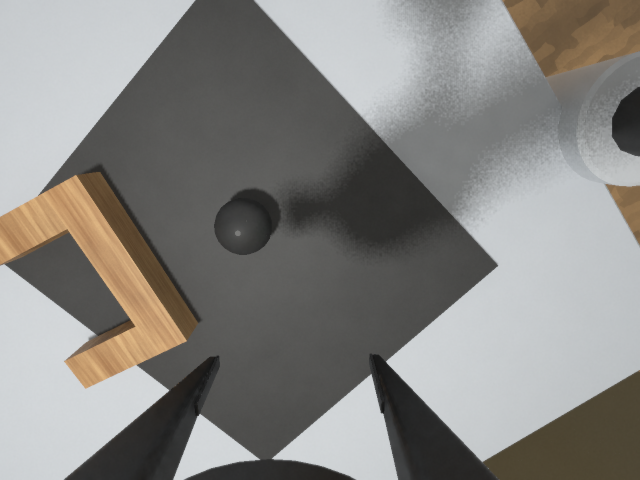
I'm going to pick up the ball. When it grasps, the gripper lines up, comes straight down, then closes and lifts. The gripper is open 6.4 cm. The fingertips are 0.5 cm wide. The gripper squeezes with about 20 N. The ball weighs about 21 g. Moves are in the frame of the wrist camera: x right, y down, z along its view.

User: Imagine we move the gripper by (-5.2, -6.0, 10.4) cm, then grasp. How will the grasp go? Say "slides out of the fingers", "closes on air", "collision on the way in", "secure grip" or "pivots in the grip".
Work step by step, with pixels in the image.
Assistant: Open fingertips: (186, 228) and (276, 227)
Their height above the table: 2.4 cm
Way in: clear.
The fingers overlap it by 1.7 cm from their tips.
Width at the pads: 3.9 cm
Once gripped, the pads press on it about 10° from head-on.
Weight: about 21 g
Center of mass: (243, 226), 0.1 cm horizontally from the middle of where it's gripped
The pads can hold that.
Answer: secure grip

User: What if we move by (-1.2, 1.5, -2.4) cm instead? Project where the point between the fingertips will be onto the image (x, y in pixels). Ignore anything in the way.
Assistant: (257, 421)

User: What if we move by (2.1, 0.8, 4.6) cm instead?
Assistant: (338, 347)

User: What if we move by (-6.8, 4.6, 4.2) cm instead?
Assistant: (174, 419)

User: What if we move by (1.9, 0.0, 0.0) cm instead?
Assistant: (339, 359)
